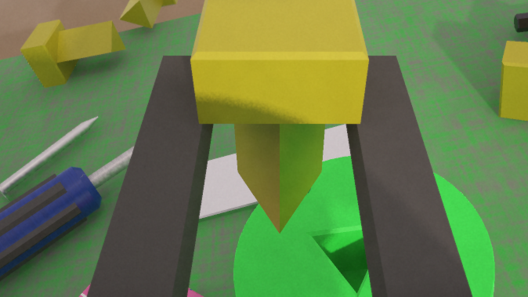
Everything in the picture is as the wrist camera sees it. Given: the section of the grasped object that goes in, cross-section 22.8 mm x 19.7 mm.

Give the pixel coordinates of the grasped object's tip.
(279, 191)
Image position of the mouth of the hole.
(351, 248)
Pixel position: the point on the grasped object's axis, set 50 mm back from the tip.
(279, 26)
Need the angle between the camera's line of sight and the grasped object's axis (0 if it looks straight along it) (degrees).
40°
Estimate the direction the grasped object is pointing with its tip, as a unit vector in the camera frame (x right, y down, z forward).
[0.00, 0.79, 0.62]
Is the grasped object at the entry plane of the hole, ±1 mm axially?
no
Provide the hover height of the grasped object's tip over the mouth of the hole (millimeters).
31.6 mm
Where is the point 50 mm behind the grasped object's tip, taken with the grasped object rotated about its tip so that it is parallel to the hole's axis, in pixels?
(225, 31)
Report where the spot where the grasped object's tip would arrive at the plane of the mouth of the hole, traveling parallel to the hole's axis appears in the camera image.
(302, 258)
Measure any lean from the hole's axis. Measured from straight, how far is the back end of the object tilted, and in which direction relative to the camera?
2°, toward the camera
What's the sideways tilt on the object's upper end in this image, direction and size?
Right, 12°
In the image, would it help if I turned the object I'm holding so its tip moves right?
Yes
